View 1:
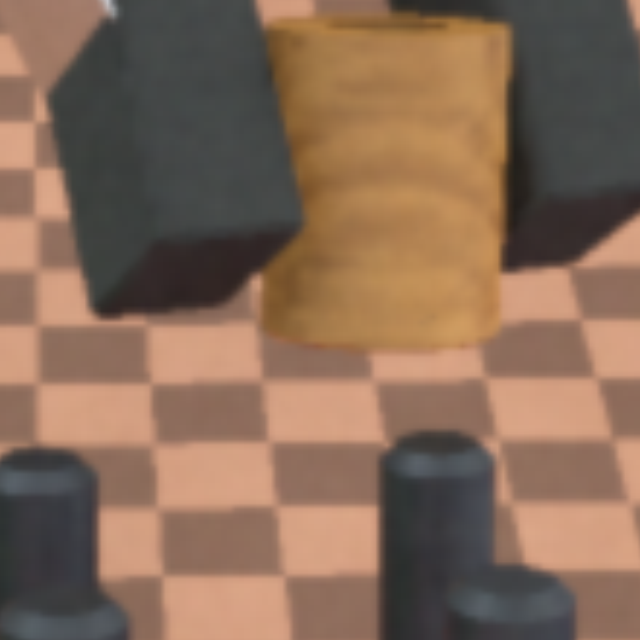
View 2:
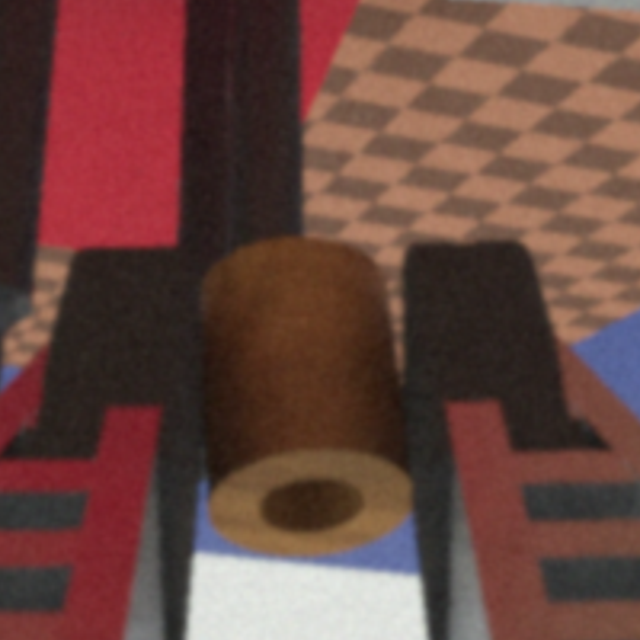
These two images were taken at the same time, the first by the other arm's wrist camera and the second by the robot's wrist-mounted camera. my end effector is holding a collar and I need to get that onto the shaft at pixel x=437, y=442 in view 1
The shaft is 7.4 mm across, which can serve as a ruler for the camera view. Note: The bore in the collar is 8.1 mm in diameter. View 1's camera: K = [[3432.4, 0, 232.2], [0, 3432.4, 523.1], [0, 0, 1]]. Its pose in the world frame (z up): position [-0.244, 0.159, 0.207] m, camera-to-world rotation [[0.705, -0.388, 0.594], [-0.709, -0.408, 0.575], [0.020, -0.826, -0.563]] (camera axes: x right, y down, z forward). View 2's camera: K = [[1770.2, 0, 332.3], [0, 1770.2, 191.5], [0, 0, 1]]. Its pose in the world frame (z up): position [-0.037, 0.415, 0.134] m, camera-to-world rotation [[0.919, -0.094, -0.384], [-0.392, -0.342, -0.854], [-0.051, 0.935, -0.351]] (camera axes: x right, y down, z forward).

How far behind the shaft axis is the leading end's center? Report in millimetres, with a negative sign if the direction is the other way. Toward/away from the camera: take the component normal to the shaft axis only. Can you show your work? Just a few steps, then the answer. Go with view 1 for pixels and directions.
View 1: leading end at [378, 331], shaft at [437, 442]
View 2: leading end at [293, 293], shaft at [266, 351]
Let g be the gap along the axis, d the offset away from view 1's camera, and s the offset to the right in view 1
s ≈ -3.8 mm
In view 1 it looks 7.3 mm out along the axis: 0.95 g + 0.31 d = 7.3
In view 2 it looks -4.7 mm out along the axis: 0.87 g - 0.46 d + 0.2 s = -4.7
Solving: g = 3.0 mm, d = 14.3 mm
Answer: 14.3
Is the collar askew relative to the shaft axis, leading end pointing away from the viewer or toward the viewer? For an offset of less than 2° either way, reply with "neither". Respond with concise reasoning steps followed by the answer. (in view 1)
If it were straight, the collar would be seen about 74° from end-on
It's seen about 80° from end-on
Its back end leans 80 - 74 = 6° away from the viewer, so its leading end points toward the viewer
Answer: toward
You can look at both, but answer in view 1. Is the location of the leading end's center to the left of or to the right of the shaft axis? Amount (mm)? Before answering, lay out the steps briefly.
Leading end at [378, 331], shaft at [437, 442]
Gap along the axis ≈ 3.0 mm
Pushed straight on, it lands at [378, 375]
Its miss has a component of 59.5 px to the left
Scale that way ≈ 15.53 px/mm
Offset = 59.5 / 15.53 = 3.8 mm
Answer: 3.8 mm left
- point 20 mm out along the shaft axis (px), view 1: [441, 128]
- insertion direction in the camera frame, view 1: [0.01, 0.94, 0.33]
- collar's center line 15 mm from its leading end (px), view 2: [306, 448]
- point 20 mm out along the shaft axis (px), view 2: [266, 557]
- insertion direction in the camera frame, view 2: [-0.02, -0.82, 0.57]
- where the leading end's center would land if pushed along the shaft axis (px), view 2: [292, 262]
